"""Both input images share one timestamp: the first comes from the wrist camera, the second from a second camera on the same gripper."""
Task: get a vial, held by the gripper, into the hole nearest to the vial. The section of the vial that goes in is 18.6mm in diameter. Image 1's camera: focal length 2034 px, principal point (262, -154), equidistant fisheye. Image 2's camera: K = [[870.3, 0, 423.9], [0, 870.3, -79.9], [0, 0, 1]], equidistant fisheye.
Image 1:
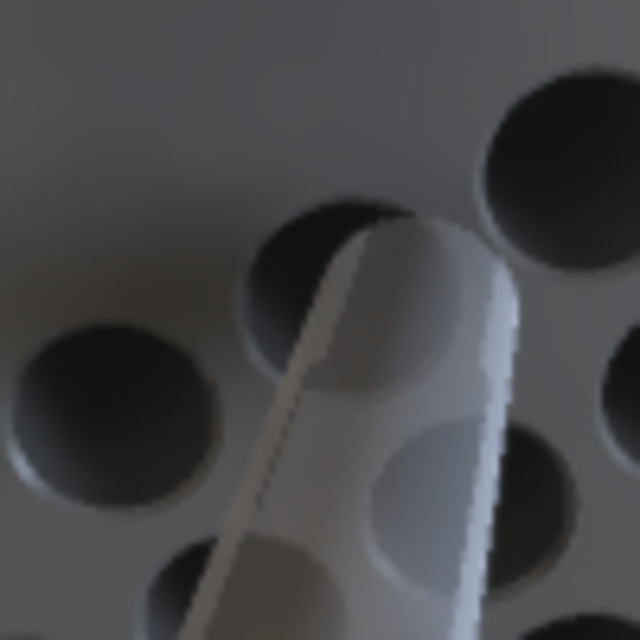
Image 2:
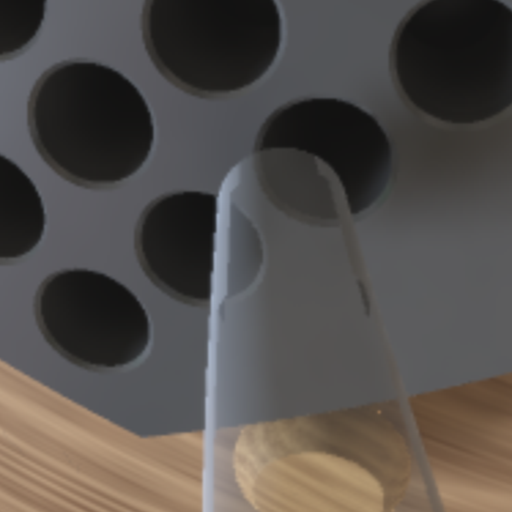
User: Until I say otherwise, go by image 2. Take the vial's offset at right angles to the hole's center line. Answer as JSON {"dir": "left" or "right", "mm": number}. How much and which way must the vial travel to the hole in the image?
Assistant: {"dir": "right", "mm": 4.5}
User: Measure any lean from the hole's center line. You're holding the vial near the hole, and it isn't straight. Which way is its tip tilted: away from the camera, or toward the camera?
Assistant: away
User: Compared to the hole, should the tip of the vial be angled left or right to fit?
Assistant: Right.
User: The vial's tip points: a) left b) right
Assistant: a
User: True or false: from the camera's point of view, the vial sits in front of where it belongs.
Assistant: False
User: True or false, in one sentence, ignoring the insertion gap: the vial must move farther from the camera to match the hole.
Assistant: False, it must not move farther from the camera.
